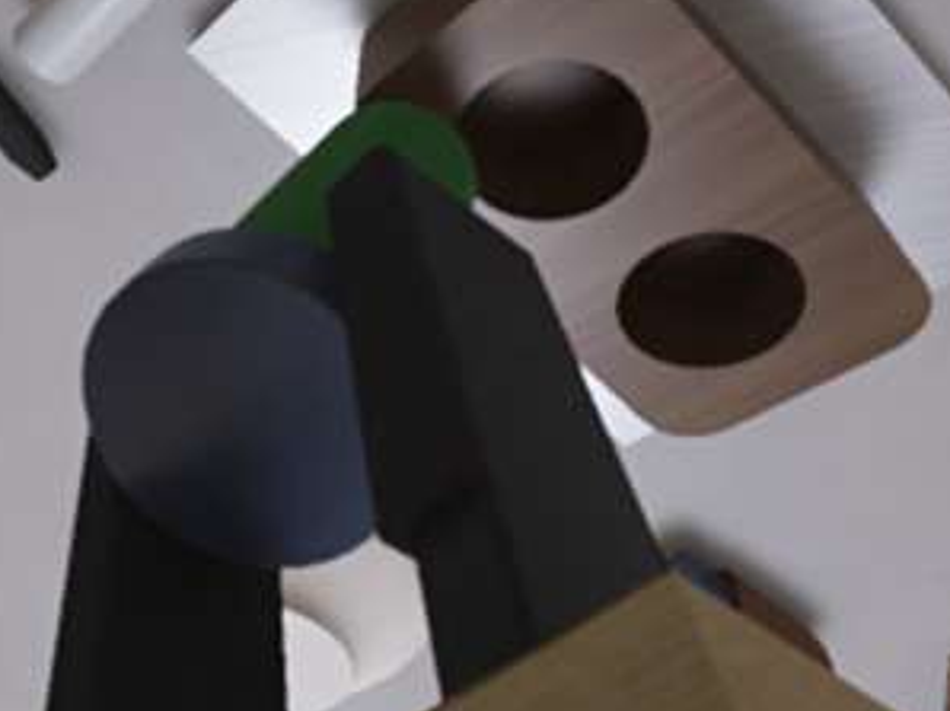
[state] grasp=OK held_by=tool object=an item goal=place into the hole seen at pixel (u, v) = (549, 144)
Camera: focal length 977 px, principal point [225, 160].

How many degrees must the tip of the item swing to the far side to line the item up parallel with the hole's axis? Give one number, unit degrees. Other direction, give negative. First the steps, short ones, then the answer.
Tip at [395, 177]
50 mm back along its center line: [303, 317]
If it were straight, that would be at [387, 414]
The difference has a component of 87.0 px to the near side
At about 6.84 px/mm, that's 87.0 / 6.84 = 12.7 mm
Its rear end leans asin(12.7 / 50) = 15° that way, so its tip points to the far side
So: -15
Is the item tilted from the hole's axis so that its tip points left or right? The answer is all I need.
right
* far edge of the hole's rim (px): [552, 221]
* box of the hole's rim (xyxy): [453, 59, 649, 221]
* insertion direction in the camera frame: [0.16, -0.52, 0.84]
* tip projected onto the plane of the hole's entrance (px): [396, 157]
